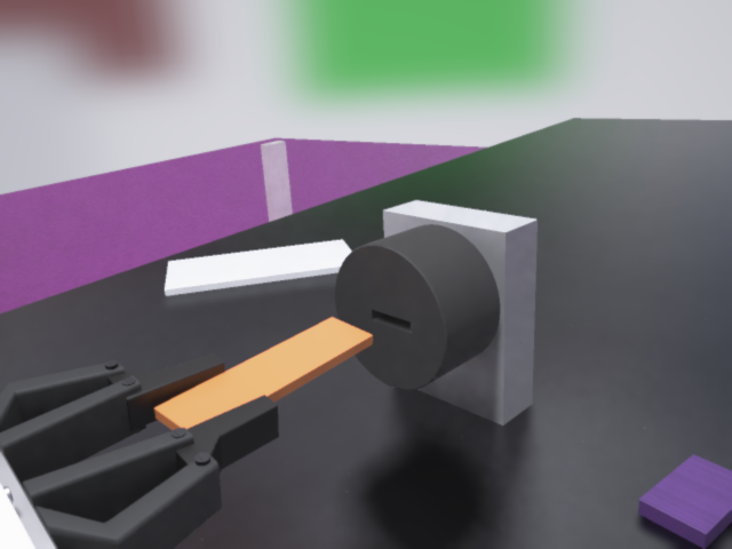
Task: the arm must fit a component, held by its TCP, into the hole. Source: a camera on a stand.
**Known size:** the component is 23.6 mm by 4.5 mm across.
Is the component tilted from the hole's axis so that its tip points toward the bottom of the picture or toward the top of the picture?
Up
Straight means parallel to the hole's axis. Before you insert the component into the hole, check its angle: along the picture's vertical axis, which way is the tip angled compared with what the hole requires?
Up
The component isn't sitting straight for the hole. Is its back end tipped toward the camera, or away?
Toward
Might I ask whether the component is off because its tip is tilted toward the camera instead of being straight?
No
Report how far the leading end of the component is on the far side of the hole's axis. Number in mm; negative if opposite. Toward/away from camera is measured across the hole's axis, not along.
-2.2
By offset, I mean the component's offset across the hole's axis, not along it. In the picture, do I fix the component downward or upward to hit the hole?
Fix it downward in the picture.
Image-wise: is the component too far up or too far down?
Too far up
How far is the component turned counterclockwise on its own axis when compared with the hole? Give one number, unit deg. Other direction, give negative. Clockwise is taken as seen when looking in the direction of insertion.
-7.0
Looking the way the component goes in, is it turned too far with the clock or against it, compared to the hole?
With it
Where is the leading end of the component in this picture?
[352, 330]
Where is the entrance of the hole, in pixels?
[390, 320]
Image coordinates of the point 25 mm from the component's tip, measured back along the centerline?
[311, 352]
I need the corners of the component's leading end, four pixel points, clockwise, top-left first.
[332, 317], [373, 335], [372, 344], [332, 325]
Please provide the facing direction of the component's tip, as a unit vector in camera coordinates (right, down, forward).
[0.65, -0.30, 0.70]
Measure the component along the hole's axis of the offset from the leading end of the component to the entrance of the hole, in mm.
24.5
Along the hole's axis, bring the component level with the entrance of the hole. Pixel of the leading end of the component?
[390, 312]
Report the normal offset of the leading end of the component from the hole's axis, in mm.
4.1
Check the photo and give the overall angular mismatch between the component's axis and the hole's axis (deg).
4.9
